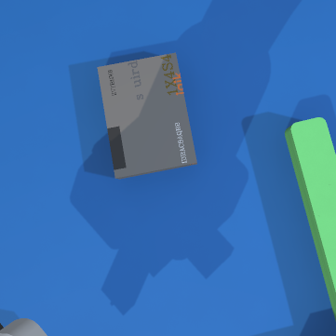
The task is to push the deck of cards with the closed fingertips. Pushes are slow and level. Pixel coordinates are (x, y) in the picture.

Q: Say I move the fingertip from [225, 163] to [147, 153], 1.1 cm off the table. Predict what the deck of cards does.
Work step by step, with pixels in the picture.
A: In the picture, it goes mostly left.
The center of mass is at [147, 116].
The push's line passes below the center of mass.
Pushing left, below the center of mass, turns it clockwise.
Answer: It slides, and turns clockwise by about 40° (seen from above).
